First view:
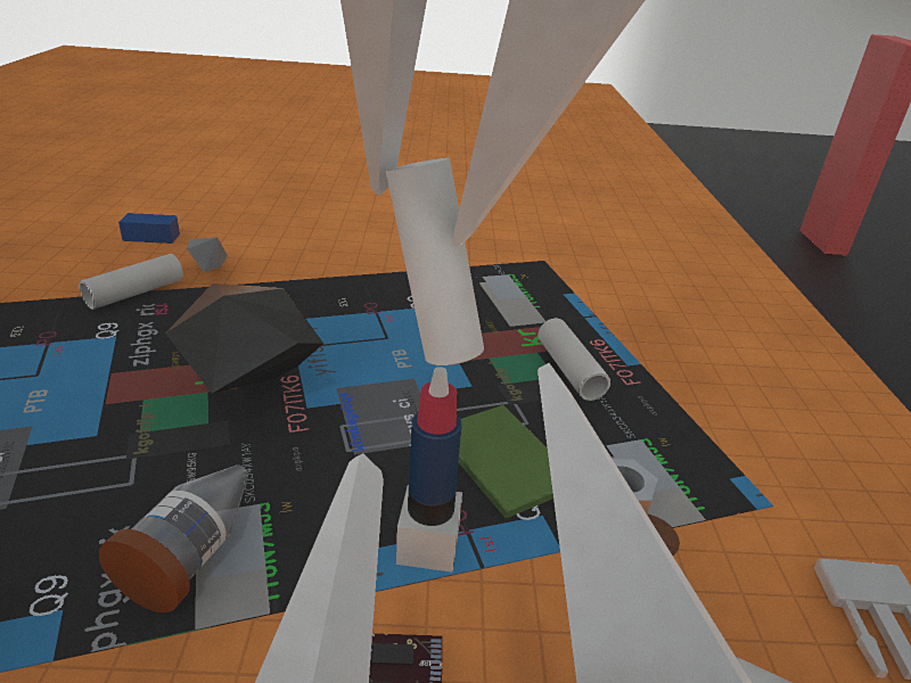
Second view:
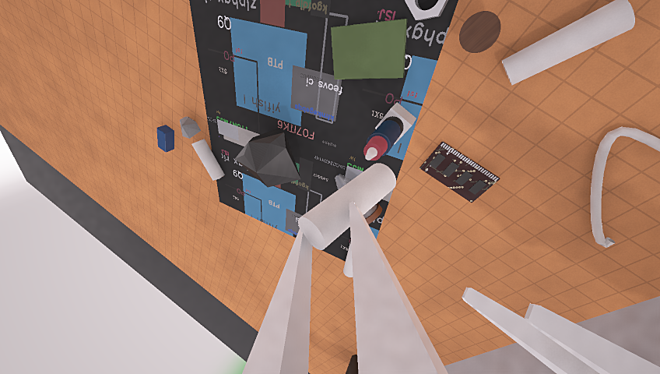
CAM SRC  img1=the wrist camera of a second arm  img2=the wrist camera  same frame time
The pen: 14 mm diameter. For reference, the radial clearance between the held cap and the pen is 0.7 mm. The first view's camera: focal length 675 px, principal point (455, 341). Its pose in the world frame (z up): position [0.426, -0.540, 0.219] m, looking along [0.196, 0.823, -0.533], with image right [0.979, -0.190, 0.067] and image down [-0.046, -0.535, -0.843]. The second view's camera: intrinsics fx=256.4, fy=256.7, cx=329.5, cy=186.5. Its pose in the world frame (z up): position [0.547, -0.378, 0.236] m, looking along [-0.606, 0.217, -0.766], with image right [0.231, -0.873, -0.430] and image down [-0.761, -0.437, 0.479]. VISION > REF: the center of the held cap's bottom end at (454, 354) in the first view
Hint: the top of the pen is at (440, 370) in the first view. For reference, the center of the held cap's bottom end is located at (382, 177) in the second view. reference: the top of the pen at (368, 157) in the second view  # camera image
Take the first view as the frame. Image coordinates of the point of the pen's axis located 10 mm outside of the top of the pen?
(441, 345)

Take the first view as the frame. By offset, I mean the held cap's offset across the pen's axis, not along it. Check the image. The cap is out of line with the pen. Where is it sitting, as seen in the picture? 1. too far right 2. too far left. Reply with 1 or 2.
1

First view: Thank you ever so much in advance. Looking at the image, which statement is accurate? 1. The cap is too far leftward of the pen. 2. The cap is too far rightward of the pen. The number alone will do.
2

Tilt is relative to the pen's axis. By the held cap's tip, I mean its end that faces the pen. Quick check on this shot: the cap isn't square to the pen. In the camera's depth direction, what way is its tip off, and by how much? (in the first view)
Toward the camera, 13°

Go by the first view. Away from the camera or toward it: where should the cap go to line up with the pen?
Away from it

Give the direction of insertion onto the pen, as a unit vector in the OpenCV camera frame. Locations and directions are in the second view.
[0.43, -0.48, 0.77]

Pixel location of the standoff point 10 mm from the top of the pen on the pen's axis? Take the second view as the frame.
(363, 163)

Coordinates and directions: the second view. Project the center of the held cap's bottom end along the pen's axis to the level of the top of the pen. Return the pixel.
(389, 165)

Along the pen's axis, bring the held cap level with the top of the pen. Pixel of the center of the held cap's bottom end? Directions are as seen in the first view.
(451, 396)

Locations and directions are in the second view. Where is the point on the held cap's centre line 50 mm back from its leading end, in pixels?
(323, 224)

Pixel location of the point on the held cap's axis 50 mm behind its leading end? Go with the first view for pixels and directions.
(423, 192)

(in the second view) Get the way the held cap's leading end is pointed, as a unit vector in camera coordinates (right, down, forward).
[0.69, -0.48, 0.54]
